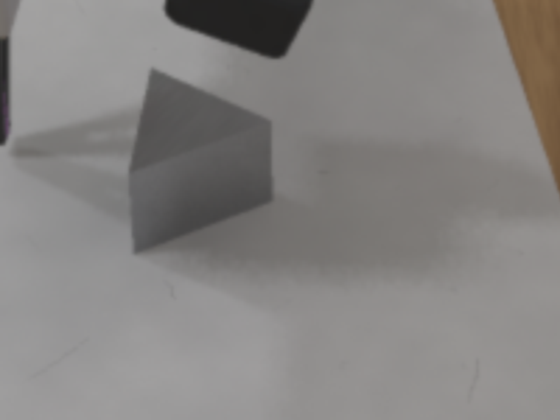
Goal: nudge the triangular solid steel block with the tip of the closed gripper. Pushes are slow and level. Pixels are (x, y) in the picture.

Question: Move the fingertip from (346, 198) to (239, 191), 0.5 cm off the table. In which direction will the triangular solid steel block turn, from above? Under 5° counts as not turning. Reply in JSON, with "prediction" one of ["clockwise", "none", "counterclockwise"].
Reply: {"prediction": "none"}
